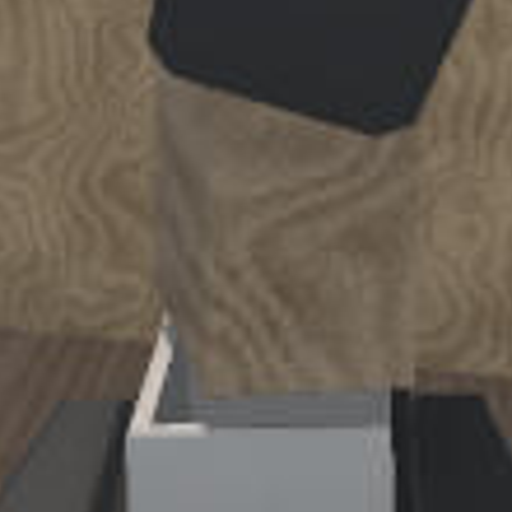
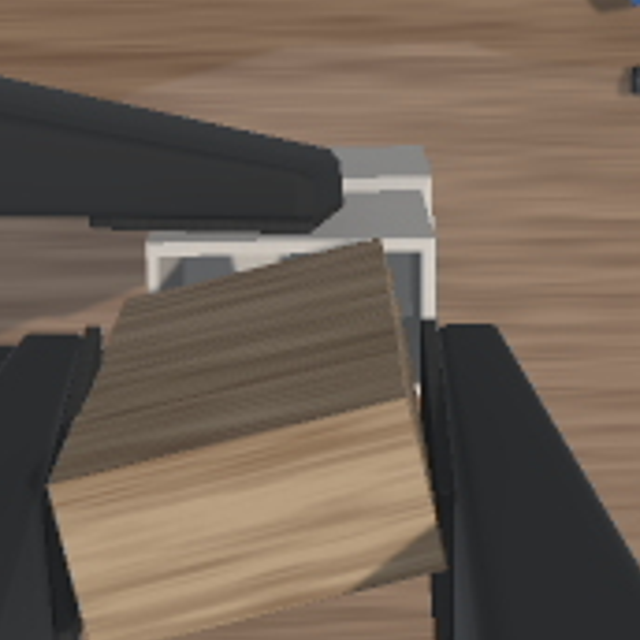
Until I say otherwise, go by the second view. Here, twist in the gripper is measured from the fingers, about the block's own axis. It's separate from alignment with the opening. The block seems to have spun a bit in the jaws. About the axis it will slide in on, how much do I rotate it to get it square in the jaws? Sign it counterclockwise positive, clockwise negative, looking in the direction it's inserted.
-13°

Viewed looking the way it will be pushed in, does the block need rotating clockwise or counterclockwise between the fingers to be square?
clockwise

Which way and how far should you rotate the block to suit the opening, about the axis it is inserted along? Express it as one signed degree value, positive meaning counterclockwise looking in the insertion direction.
-13°

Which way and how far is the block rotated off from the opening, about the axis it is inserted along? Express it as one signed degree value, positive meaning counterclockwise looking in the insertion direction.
+13°

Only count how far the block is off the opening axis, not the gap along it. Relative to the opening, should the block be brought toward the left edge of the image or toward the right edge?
It should be brought toward the right edge.

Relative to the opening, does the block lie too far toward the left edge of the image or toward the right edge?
It lies too far toward the left edge.

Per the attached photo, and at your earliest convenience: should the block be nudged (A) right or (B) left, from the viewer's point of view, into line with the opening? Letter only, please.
A

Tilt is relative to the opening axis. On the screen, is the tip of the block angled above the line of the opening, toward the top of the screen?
Yes

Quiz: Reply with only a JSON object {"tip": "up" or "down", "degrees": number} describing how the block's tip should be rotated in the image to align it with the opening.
{"tip": "down", "degrees": 2}
